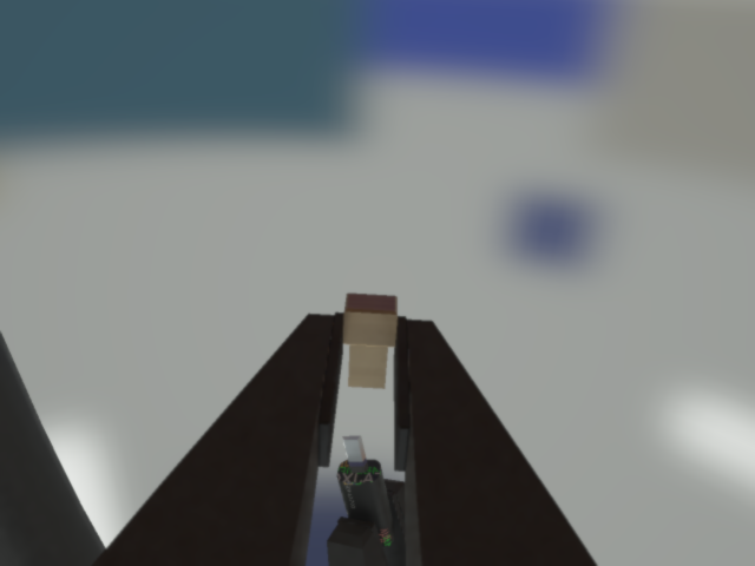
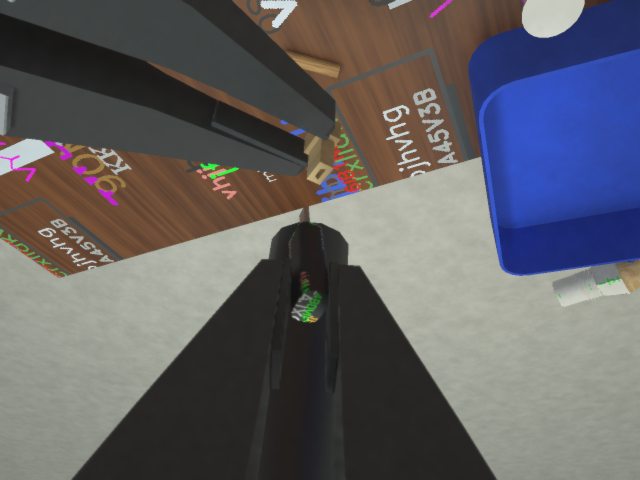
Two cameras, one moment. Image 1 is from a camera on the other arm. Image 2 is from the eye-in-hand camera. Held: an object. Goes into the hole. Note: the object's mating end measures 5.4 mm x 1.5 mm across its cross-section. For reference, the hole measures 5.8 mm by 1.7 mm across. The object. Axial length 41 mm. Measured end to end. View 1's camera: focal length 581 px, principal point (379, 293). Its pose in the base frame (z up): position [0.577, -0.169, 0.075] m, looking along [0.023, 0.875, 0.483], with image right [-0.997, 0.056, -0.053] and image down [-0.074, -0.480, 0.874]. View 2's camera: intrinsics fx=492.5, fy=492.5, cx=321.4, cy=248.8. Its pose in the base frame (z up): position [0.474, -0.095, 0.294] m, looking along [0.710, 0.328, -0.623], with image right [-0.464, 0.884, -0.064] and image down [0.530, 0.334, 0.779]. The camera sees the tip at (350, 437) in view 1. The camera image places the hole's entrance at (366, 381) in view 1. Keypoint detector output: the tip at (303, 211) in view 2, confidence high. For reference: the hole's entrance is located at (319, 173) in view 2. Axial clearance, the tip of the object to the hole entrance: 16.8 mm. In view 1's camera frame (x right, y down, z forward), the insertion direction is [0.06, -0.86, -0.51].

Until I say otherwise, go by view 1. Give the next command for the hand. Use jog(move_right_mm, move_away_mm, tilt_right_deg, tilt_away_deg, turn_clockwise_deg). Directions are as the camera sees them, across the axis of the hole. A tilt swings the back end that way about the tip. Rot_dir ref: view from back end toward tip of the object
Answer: jog(3.4, 3.3, -12, -1, 6)
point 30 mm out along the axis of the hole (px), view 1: (361, 464)
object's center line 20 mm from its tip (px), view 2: (306, 253)
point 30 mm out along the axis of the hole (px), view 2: (315, 241)
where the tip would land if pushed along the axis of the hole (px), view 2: (306, 175)
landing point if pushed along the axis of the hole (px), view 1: (353, 388)
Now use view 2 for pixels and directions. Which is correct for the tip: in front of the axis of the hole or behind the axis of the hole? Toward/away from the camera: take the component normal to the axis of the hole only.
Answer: behind
